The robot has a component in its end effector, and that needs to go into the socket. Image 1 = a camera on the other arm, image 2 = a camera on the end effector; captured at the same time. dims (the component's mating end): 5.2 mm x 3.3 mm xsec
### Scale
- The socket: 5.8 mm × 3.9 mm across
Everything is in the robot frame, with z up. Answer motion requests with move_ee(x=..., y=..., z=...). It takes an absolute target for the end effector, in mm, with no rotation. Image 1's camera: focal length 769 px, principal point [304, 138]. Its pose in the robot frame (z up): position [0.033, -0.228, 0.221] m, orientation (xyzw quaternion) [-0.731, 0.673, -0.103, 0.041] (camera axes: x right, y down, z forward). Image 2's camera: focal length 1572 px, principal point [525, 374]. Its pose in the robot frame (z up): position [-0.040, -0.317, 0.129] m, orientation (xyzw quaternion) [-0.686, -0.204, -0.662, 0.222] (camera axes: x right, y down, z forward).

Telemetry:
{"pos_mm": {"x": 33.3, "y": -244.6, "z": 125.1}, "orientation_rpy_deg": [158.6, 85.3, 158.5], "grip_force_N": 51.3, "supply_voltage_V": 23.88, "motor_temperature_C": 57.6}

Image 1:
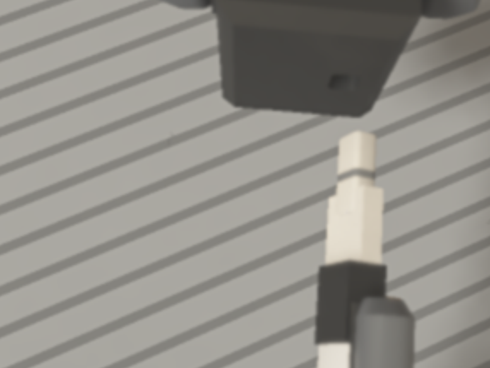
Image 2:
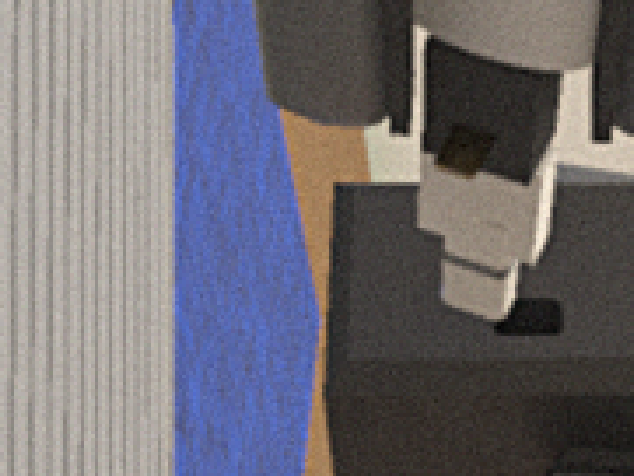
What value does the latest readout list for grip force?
51.3 N
